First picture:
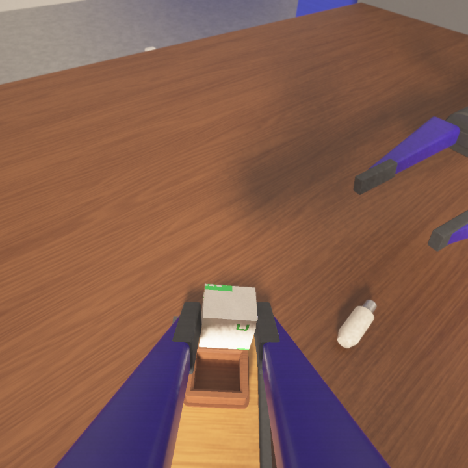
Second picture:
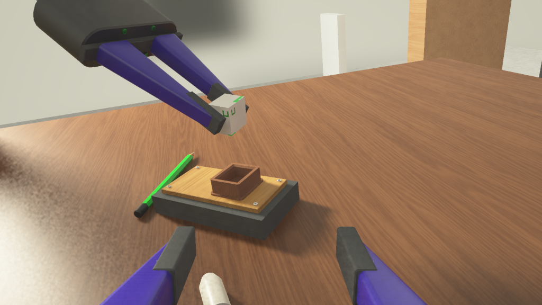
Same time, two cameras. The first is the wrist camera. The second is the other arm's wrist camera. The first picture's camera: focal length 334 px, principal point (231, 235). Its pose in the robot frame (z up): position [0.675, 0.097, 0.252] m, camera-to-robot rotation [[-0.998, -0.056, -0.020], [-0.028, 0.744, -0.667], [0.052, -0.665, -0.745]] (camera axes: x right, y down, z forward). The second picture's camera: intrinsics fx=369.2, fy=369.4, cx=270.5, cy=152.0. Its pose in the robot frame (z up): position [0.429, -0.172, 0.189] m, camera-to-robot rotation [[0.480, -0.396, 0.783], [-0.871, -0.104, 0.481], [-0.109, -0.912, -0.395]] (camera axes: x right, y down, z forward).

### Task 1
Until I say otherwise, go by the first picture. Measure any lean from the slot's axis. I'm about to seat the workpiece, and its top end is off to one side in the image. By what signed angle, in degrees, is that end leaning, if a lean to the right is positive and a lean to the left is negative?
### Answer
4°

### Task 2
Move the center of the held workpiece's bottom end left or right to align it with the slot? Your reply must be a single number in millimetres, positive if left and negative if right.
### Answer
2.2

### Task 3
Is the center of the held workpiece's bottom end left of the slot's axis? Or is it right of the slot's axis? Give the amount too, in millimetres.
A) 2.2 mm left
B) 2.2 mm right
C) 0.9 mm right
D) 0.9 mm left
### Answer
B

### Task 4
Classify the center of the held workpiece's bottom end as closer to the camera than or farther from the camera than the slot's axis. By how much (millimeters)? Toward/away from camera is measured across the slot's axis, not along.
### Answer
farther, 3.8 mm

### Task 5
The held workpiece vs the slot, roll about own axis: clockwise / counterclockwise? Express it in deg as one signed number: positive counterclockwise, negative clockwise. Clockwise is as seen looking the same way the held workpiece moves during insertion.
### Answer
2

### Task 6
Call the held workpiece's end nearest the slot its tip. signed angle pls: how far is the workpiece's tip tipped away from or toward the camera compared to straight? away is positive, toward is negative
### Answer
-7°

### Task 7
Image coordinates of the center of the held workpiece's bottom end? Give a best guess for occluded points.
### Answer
(224, 331)

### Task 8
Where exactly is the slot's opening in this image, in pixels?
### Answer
(217, 369)

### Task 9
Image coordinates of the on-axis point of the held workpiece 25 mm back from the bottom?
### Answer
(230, 302)

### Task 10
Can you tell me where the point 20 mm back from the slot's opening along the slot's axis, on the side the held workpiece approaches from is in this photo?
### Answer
(218, 357)

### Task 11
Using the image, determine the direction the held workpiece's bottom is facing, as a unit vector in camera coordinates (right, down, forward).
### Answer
[-0.13, 0.74, 0.66]

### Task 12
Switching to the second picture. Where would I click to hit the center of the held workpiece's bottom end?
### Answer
(229, 127)

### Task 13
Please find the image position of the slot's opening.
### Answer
(235, 172)

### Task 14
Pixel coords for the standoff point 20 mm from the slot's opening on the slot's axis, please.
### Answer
(231, 153)

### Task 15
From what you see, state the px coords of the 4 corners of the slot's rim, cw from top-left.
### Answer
(216, 178), (233, 164), (253, 167), (236, 181)

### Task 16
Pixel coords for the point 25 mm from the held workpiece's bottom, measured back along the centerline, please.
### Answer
(226, 100)

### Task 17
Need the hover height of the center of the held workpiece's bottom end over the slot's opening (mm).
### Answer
45.8 mm

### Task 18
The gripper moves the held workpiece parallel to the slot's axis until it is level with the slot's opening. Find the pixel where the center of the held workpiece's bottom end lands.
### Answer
(237, 174)

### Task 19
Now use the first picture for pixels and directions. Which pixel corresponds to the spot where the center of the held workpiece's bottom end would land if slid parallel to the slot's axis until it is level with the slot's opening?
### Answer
(221, 363)

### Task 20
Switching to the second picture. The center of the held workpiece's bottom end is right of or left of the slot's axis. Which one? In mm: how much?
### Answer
right, 1.6 mm

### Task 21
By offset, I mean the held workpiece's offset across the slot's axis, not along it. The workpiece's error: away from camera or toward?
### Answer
Toward the camera.

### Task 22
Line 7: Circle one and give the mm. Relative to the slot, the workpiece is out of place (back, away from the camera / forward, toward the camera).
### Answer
Forward, toward the camera, 4.1 mm
